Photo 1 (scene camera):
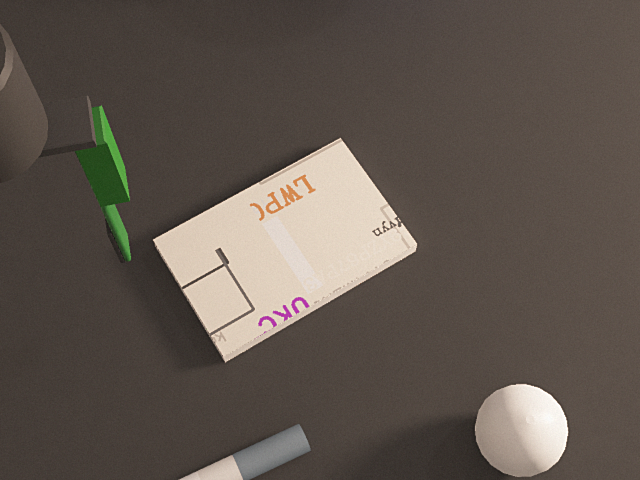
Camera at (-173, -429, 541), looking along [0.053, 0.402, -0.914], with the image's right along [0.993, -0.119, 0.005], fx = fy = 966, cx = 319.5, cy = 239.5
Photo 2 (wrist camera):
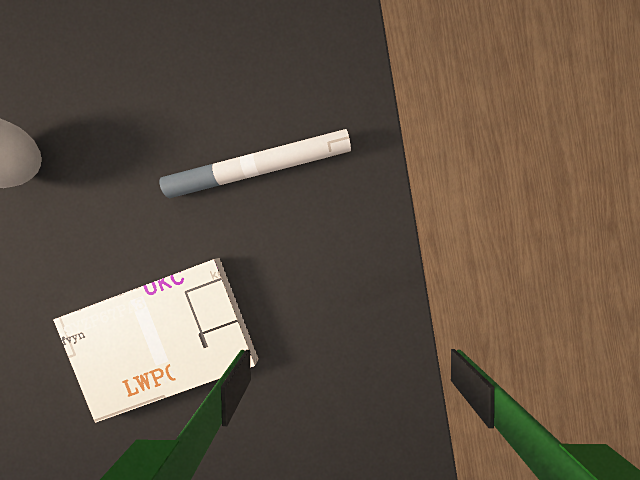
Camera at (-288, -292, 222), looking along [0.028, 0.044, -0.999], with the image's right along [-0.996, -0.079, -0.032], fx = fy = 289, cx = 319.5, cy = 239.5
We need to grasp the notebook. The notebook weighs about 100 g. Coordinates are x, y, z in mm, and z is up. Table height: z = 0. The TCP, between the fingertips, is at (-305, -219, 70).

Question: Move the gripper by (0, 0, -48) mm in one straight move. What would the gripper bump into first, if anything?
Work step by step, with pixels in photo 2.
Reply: Path of the gripper's tip: (349, 364) to (344, 332)
Height above the table: 70 mm to 21 mm
Nothing is in the way.
Answer: Nothing
